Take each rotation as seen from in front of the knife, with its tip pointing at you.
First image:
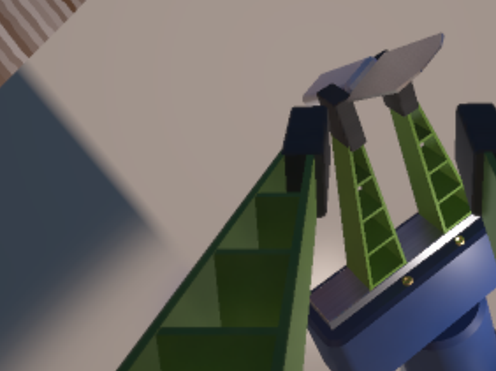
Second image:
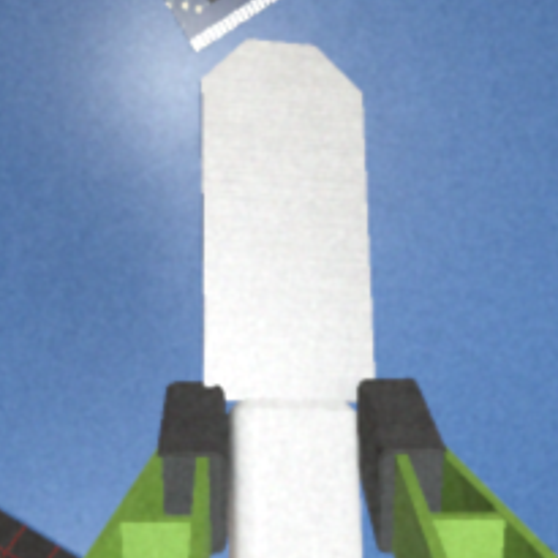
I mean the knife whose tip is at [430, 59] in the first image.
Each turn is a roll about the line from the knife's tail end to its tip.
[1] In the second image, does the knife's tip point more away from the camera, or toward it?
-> Away
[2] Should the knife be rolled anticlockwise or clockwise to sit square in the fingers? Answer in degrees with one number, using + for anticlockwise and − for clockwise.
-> -16.8
